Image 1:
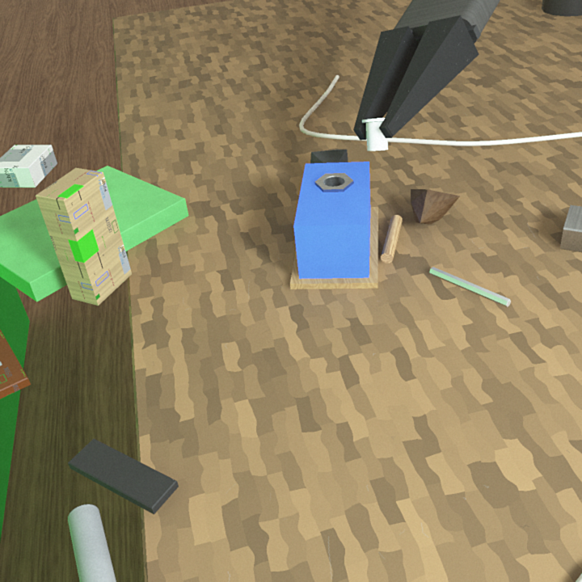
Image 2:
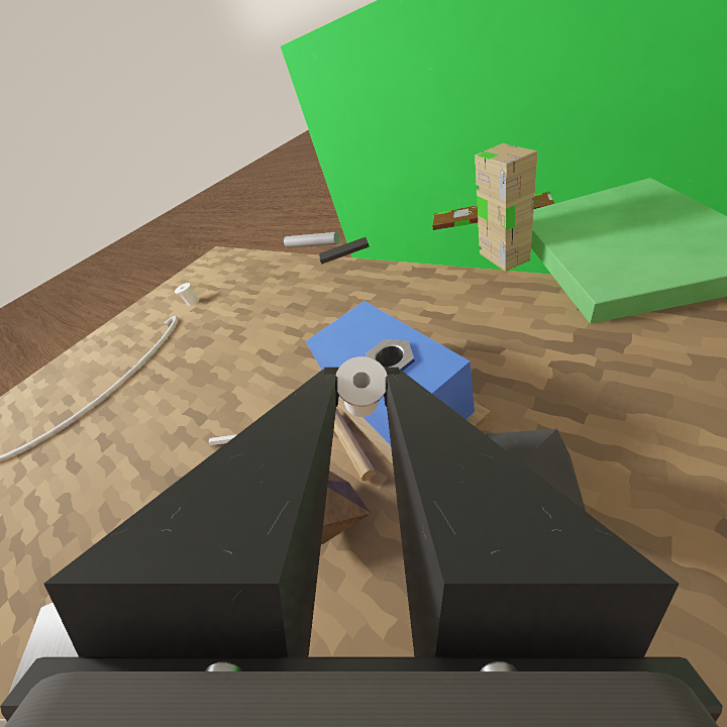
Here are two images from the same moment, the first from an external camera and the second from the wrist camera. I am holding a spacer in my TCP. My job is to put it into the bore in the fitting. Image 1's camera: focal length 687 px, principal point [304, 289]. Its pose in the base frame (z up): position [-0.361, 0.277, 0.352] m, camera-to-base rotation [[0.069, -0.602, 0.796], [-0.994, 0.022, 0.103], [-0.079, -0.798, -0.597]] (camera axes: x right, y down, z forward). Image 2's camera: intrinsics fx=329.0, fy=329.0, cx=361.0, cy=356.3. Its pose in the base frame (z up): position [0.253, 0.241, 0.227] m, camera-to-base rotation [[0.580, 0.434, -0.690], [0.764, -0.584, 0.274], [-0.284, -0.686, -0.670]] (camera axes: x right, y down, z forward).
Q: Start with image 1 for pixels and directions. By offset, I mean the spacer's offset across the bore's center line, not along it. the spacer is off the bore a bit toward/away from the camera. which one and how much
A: away, 23.6 mm

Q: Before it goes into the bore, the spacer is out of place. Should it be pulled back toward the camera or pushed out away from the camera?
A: Pulled back

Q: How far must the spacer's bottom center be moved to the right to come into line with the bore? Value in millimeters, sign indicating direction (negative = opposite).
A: -35.6

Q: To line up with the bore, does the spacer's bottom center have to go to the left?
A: Yes

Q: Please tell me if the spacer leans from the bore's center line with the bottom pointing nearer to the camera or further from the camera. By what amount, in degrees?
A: 24° nearer

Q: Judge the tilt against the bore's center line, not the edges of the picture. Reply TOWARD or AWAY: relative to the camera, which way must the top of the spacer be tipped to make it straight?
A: TOWARD

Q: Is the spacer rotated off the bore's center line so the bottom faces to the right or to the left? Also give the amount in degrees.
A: 1° right
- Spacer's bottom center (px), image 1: [377, 150]
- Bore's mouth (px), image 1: [334, 181]
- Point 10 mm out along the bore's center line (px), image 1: [333, 169]
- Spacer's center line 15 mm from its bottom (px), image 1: [376, 131]
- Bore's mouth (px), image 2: [388, 355]
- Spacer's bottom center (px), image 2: [361, 400]
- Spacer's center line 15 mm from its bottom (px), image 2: [361, 388]
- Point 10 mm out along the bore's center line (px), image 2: [384, 343]
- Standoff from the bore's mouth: 13.4 mm
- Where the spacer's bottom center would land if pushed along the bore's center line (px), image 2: [368, 416]
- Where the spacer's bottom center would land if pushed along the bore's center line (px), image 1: [377, 165]

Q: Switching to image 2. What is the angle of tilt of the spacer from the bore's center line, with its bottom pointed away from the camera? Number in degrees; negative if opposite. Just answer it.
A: 21

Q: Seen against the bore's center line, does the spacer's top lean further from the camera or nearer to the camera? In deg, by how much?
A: 21° nearer
